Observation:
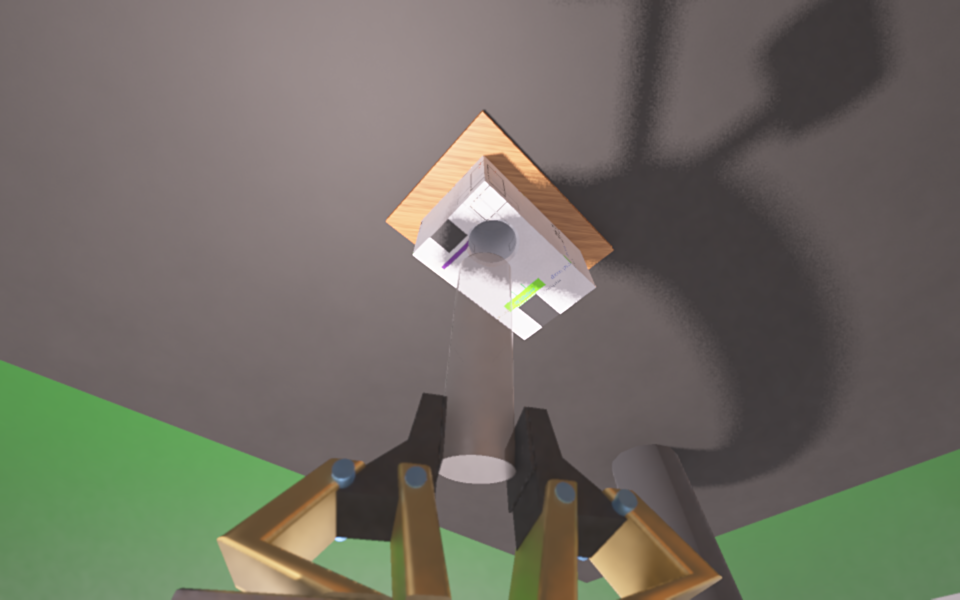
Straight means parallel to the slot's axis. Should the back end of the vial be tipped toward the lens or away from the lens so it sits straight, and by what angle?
Toward the lens, 11°
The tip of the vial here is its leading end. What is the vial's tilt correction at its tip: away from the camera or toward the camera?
The tip needs 11° away from the camera.
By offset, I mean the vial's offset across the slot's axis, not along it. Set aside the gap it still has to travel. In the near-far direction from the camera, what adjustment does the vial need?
Move it farther from the camera.
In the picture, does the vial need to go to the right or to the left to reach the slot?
It needs to go to the right.
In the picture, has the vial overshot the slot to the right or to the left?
It has overshot to the left.
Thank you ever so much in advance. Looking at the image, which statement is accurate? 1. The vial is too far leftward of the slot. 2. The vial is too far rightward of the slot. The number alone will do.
1
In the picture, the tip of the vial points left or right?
right
